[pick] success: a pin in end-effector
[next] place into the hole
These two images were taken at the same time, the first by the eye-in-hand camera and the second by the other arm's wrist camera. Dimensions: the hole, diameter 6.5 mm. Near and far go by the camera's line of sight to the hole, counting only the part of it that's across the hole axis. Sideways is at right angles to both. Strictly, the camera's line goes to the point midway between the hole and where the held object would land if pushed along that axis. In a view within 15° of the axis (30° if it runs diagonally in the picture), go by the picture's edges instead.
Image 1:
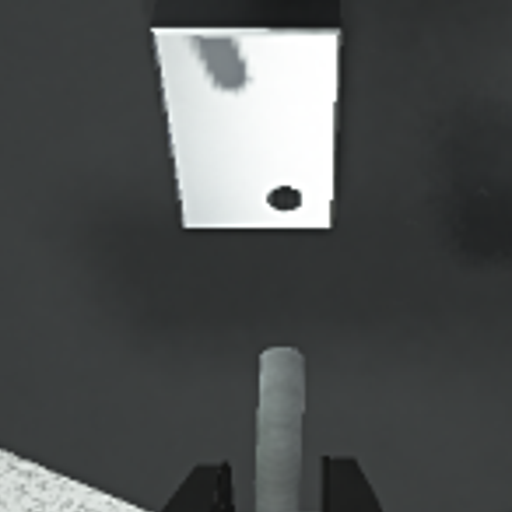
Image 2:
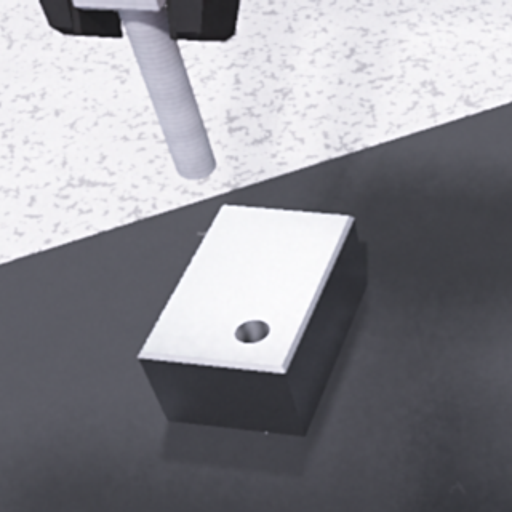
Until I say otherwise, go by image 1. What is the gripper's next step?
It's lined up and straight, so push it straight in.
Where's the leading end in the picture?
(282, 356)
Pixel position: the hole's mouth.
(285, 199)
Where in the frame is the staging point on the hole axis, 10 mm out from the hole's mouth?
(284, 244)
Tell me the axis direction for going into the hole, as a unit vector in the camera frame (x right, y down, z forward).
[-0.04, -0.73, 0.69]
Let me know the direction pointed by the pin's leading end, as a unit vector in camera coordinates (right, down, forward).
[-0.03, -0.73, 0.69]
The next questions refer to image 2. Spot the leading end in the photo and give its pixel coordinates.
(197, 169)
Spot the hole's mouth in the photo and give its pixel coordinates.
(252, 331)
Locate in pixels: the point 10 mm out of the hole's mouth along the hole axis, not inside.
(236, 284)
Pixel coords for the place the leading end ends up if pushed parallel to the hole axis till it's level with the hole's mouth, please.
(252, 332)
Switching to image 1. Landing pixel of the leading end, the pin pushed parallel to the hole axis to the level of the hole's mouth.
(285, 199)
